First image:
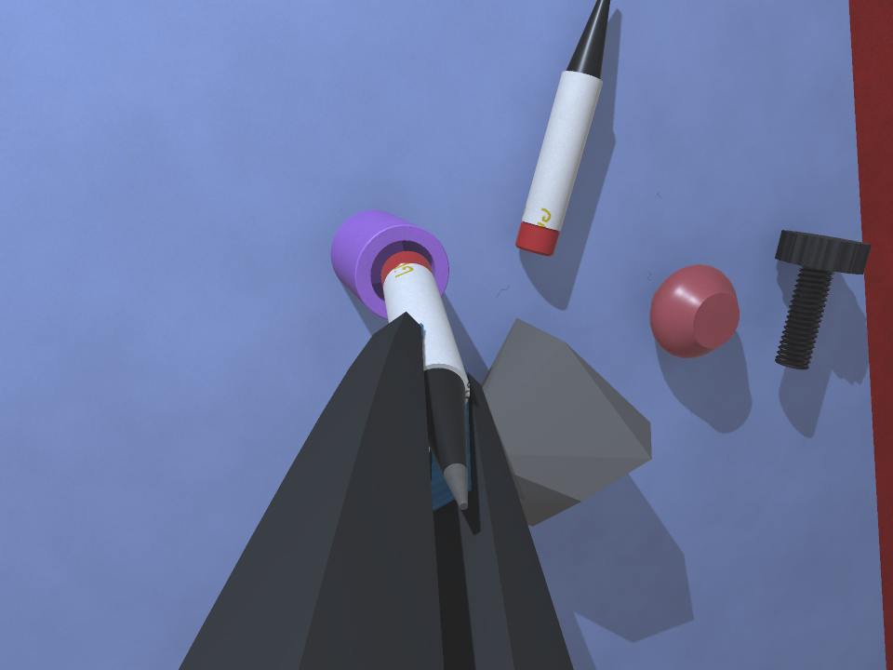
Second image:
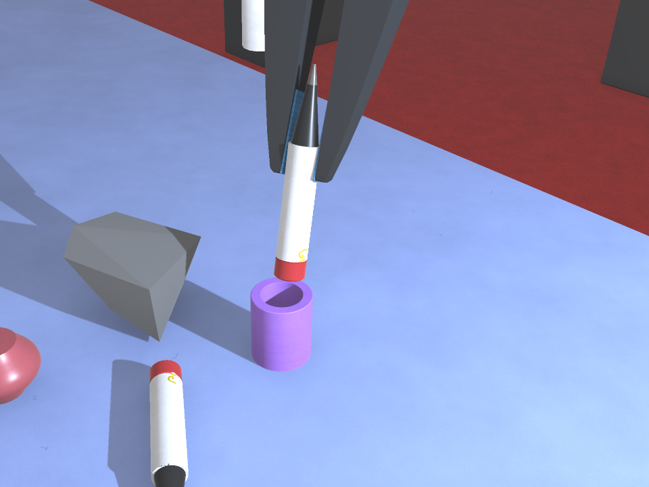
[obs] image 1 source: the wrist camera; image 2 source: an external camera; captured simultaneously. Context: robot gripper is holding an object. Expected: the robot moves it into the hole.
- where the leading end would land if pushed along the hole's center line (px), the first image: (395, 266)

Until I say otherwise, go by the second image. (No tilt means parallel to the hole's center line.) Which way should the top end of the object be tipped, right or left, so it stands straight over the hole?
It should be tipped left.
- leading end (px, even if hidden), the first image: (406, 273)

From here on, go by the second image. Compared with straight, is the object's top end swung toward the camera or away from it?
The top end is swung away from the camera.

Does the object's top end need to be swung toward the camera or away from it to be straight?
The top end needs to be swung toward the camera.
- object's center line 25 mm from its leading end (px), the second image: (294, 231)

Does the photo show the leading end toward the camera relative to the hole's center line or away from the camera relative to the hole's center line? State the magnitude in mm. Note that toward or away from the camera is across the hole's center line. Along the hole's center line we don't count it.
1.5 mm toward
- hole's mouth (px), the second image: (281, 294)
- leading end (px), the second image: (289, 276)
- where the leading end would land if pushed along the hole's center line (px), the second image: (288, 295)
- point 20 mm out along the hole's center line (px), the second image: (282, 263)
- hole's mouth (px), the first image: (403, 274)
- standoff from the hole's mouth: 12.3 mm
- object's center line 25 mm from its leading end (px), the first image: (414, 308)
